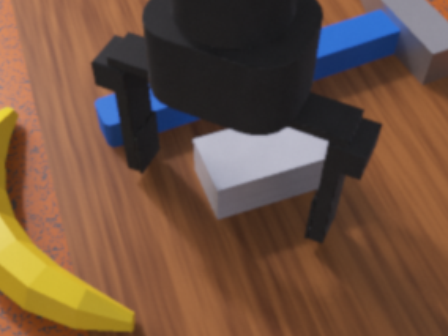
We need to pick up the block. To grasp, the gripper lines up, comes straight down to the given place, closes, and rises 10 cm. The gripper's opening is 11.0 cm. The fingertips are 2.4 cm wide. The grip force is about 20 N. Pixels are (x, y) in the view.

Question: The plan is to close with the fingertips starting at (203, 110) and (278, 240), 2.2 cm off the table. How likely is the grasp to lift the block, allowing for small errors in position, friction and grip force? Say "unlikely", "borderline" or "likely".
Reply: likely
